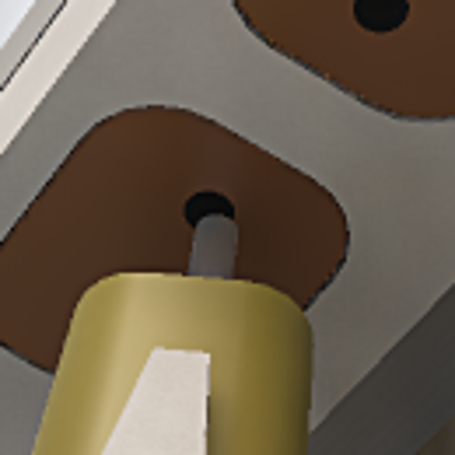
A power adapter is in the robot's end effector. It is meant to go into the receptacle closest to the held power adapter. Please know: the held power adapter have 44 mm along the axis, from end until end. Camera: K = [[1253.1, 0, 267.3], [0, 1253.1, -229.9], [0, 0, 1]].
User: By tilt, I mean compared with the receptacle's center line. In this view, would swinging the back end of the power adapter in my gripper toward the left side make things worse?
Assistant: Yes

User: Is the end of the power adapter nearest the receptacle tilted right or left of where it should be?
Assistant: right

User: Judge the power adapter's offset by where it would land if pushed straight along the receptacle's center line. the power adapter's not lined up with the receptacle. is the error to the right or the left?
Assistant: to the right

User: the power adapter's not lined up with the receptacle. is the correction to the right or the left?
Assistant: to the left

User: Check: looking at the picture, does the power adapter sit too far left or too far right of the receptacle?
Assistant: Too far right

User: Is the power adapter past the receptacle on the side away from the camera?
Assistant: Yes

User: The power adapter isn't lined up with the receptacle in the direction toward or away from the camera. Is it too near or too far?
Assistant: Too far

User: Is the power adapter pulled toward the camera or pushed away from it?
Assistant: pushed

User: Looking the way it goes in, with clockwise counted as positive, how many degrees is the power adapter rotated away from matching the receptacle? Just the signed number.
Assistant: -32.3
